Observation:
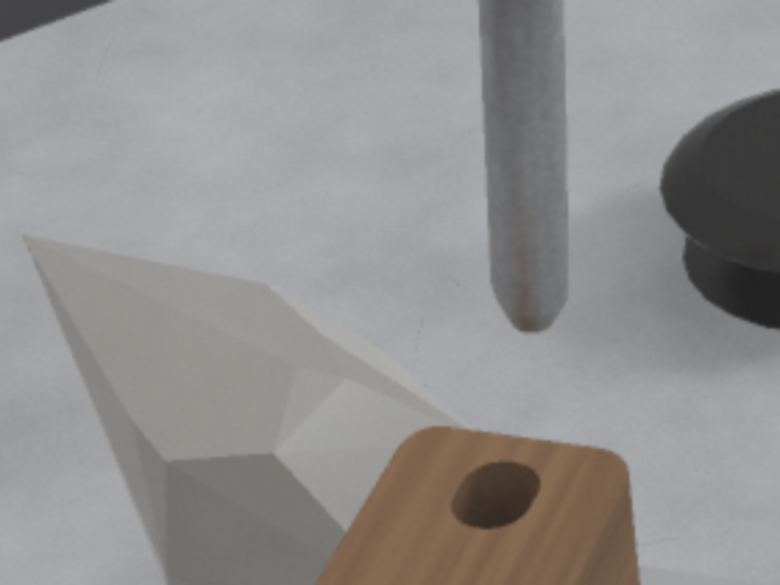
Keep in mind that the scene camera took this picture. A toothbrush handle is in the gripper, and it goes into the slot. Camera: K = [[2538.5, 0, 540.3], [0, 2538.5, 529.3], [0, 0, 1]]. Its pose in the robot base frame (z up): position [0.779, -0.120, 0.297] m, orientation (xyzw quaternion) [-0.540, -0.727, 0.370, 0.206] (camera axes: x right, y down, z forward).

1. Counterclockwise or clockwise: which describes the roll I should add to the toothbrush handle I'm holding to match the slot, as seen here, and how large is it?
Clockwise, 32°.
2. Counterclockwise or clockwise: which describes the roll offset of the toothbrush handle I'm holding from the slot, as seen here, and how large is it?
Counterclockwise, 32°.
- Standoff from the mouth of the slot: 21.7 mm
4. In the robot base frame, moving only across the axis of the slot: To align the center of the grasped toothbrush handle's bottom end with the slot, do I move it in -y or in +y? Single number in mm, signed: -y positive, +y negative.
4.5
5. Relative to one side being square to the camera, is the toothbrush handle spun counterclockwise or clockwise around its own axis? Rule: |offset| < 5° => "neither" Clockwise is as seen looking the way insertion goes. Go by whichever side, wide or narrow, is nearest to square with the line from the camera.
Counterclockwise
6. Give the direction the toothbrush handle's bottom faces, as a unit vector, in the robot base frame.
[0.00, -0.08, -1.00]
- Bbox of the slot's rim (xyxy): [451, 461, 540, 528]
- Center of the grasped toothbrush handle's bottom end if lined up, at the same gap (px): (473, 341)
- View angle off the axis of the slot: 51°
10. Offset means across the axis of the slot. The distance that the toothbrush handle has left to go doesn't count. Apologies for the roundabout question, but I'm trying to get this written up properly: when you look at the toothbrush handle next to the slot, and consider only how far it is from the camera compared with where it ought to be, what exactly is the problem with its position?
It's too far from the camera
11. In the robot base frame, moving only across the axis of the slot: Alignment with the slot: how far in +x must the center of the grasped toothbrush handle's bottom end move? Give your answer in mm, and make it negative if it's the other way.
5.9
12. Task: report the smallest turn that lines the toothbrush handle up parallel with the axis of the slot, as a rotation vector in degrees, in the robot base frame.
[5, 0, 0]
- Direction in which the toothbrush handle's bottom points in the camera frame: [0.02, 0.75, 0.67]
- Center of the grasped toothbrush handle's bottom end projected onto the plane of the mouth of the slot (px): (549, 468)
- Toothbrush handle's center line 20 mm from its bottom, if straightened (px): (511, 160)
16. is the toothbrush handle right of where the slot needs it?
yes
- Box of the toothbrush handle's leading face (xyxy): [507, 297, 553, 333]
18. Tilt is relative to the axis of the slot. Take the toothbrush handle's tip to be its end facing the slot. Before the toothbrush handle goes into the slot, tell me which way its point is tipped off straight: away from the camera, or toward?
Away
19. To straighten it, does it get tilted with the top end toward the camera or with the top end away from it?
Top away
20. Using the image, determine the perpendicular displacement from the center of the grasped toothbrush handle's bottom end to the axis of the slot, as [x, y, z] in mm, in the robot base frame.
[5.9, -4.5, 0.0]
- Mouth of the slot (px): (495, 494)
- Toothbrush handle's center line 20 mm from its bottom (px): (525, 162)
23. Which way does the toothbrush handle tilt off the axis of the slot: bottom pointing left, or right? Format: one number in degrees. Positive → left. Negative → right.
4
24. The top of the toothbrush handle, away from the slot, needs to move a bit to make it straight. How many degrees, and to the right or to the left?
4° to the left
